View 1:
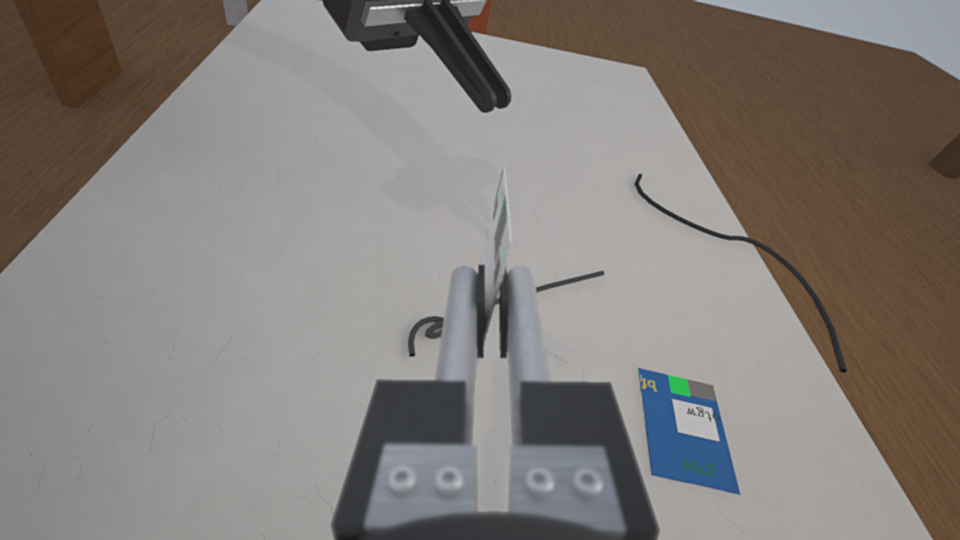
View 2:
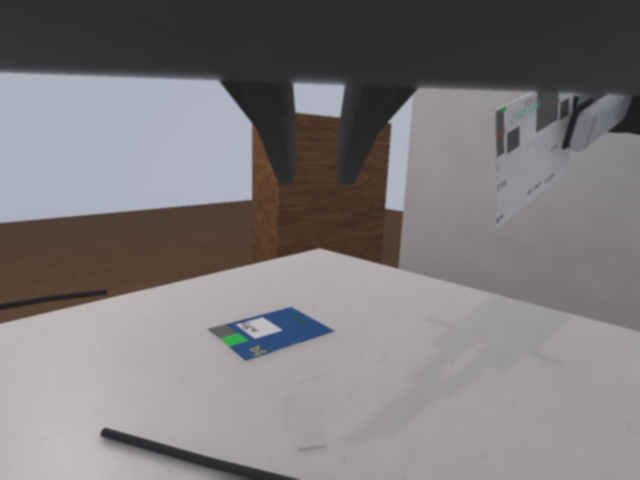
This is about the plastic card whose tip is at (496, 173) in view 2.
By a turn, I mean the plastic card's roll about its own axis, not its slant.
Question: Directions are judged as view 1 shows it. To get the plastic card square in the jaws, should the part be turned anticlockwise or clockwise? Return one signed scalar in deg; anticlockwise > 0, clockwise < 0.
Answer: 13
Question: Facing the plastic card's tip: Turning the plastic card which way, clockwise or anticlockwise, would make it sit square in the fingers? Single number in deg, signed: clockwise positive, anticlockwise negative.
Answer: 13
